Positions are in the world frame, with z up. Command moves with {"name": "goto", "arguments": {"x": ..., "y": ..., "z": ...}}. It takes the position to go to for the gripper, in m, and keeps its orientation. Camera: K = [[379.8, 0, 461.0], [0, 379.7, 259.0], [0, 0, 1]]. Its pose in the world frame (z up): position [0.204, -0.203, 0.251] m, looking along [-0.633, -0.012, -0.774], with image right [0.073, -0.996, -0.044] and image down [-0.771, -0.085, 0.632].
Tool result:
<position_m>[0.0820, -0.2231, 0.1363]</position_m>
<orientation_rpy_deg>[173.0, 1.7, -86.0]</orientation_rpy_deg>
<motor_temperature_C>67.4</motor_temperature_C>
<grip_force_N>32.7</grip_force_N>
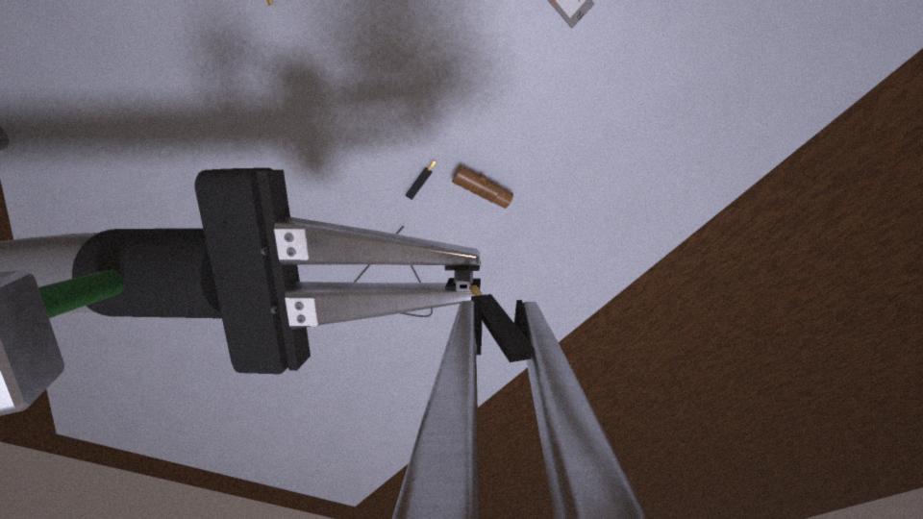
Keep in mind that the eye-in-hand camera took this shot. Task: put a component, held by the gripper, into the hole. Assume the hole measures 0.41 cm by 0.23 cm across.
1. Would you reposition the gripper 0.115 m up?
{"name": "goto", "arguments": {"x": 0.0820, "y": -0.2231, "z": 0.2513}}
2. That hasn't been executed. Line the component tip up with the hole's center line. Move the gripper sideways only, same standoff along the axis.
{"name": "goto", "arguments": {"x": 0.0809, "y": -0.2185, "z": 0.1368}}
